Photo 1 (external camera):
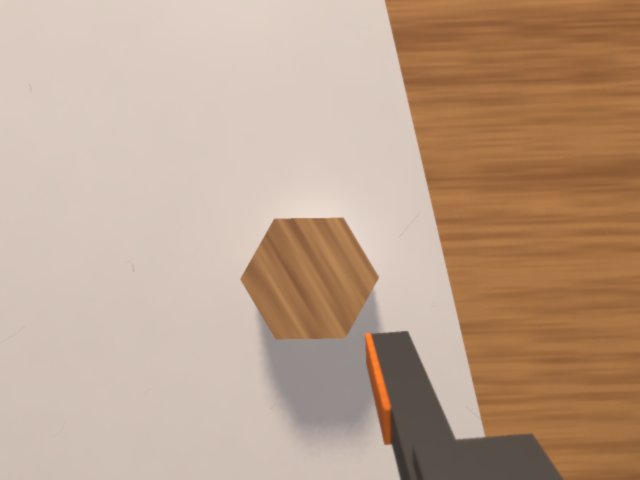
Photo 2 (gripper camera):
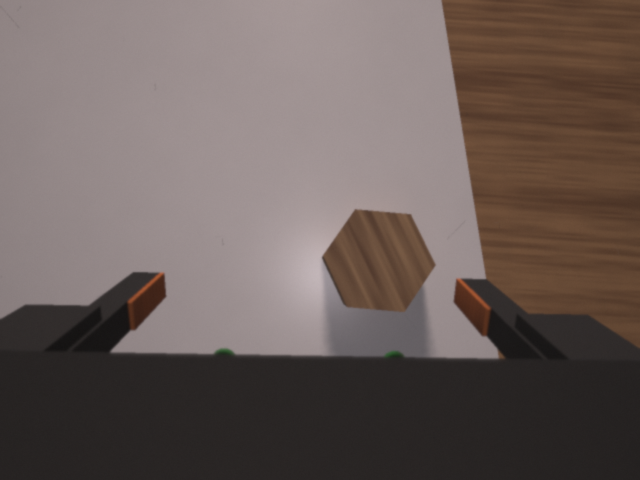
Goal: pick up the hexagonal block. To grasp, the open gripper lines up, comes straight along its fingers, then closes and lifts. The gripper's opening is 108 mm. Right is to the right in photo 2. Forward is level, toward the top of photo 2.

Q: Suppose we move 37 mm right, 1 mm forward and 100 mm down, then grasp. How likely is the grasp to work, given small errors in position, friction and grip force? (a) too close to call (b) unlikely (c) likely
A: a

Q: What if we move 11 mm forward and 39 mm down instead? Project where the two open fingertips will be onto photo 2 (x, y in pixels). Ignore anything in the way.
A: (196, 259) and (424, 264)

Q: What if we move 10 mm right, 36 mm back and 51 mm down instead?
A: (221, 355) and (440, 359)

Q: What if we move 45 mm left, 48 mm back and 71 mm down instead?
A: (125, 373) and (327, 376)

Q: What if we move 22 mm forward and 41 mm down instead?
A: (198, 237) and (422, 241)
